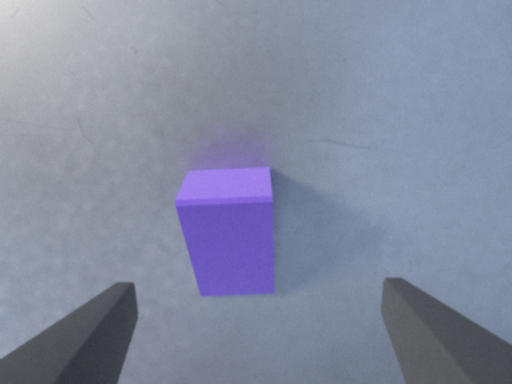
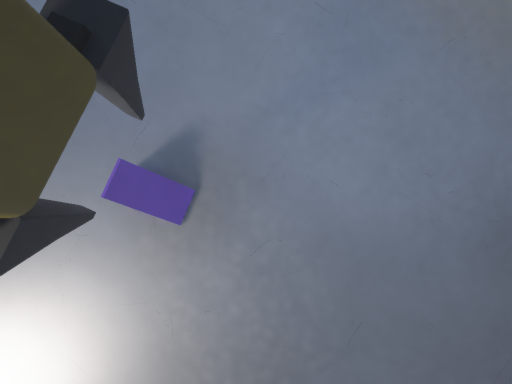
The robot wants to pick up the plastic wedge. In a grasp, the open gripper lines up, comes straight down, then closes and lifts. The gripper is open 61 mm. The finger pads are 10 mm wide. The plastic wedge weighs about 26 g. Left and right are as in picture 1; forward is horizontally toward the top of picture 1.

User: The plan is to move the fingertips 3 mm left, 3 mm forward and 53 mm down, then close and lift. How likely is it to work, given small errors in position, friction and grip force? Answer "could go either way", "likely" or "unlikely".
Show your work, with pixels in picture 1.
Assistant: Open fingertips: (165, 208) and (334, 206)
Their height above the table: 12 mm
Way in: clear.
The fingers overlap it by 18 mm from their tips.
Width at the pads: 31 mm
Once gripped, the pads press on it head-on.
Weight: about 26 g
Center of mass: (231, 227), 8 mm horizontally from the middle of where it's gripped
The pads can hold that.
Answer: likely

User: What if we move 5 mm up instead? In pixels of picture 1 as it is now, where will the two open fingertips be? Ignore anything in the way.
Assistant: (131, 310) and (387, 306)

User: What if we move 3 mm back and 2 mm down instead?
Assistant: (139, 305) and (378, 301)

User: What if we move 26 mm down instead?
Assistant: (158, 251) and (358, 247)
